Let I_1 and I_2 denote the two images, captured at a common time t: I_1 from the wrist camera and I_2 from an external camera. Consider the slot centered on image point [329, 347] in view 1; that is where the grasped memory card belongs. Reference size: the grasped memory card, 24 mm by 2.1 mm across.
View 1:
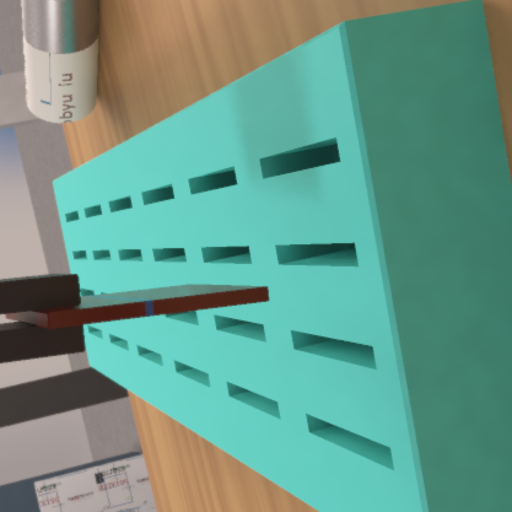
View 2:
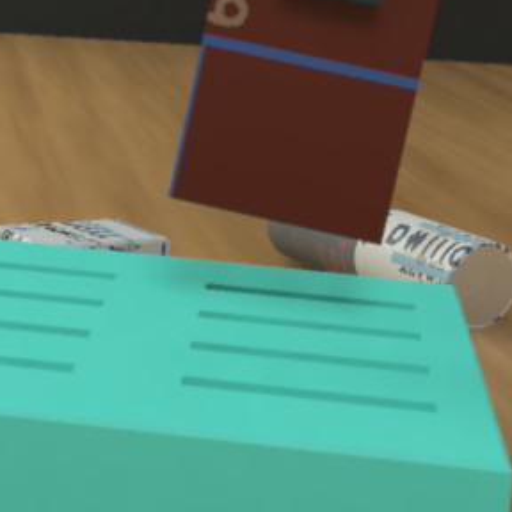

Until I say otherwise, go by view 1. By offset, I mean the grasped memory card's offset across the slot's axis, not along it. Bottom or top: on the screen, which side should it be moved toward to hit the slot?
bottom
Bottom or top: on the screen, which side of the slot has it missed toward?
top
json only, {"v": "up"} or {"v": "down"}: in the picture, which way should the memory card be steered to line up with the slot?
{"v": "down"}
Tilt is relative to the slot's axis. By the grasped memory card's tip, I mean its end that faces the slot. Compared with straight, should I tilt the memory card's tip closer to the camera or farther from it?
Closer to the camera.
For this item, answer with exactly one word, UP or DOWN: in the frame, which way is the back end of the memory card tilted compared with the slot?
UP
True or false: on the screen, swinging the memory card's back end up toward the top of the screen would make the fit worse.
True
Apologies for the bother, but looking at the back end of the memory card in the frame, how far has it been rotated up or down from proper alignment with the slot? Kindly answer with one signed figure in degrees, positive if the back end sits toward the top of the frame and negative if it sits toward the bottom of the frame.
+5°
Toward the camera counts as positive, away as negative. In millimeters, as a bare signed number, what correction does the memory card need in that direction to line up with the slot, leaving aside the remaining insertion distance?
3.1
